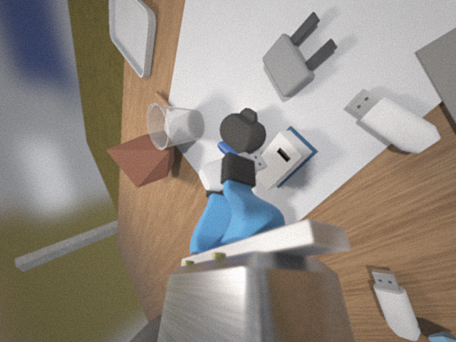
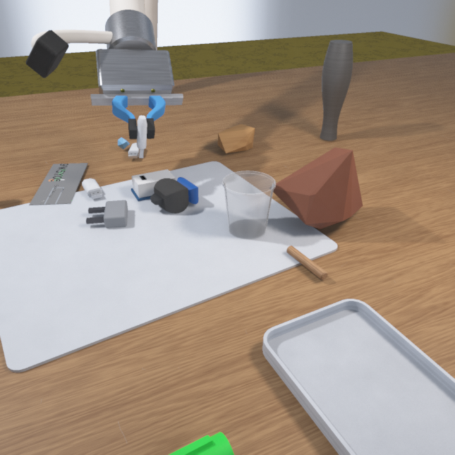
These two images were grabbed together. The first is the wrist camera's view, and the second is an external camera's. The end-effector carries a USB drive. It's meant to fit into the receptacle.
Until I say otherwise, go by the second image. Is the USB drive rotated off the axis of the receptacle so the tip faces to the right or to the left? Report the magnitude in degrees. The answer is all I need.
left, 8°

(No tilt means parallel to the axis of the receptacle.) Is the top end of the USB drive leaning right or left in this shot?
Right.

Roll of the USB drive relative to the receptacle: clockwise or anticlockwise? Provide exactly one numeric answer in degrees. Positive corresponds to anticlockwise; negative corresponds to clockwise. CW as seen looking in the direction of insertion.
-11

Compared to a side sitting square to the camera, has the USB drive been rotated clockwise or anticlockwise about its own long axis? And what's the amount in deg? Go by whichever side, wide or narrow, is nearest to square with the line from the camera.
Unclear from this view: somewhere between 24° clockwise and 20° anticlockwise. I'd look again from closer, or from another side.

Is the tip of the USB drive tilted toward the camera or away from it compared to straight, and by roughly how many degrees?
Away from the camera, 2°

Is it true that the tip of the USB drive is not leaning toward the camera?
Yes
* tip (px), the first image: x=261, y=160
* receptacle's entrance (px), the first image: x=283, y=155
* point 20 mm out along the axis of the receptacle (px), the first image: x=269, y=159
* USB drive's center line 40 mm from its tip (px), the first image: x=213, y=176
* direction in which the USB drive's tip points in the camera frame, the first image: [0.78, -0.26, 0.56]
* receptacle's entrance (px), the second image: x=143, y=177
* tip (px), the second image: x=140, y=156
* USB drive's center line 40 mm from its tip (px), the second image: x=142, y=122
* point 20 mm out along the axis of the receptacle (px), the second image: x=141, y=162
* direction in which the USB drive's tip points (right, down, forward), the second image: [-0.14, 0.84, 0.52]
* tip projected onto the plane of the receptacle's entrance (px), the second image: x=143, y=178
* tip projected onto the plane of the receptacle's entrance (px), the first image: x=282, y=153
